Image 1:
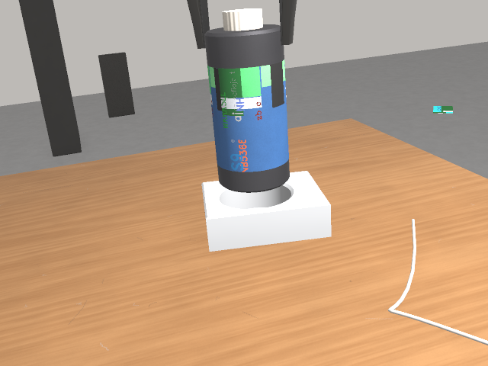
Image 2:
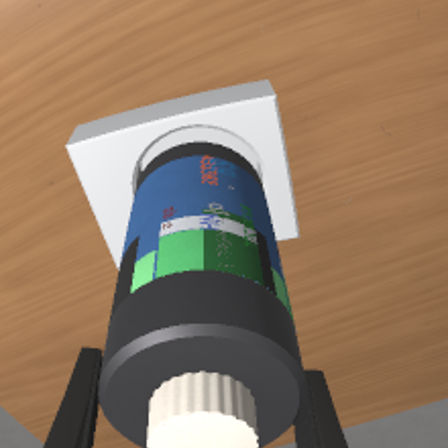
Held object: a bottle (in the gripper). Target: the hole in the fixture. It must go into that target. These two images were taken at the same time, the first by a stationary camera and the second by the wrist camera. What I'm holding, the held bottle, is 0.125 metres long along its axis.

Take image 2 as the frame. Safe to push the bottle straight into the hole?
Yes. It's lined up and straight, so push it straight in.
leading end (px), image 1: [254, 179]
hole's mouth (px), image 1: [255, 193]
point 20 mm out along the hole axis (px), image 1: [253, 168]
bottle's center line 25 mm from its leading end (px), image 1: [252, 149]
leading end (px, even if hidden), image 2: [199, 198]
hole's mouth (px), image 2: [200, 187]
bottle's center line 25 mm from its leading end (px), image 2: [200, 228]
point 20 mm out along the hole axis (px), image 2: [200, 209]
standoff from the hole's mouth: 10.9 mm
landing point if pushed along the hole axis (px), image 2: [199, 187]
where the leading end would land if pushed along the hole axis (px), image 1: [255, 193]

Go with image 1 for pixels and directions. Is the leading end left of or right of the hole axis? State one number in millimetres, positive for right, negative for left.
+0.2
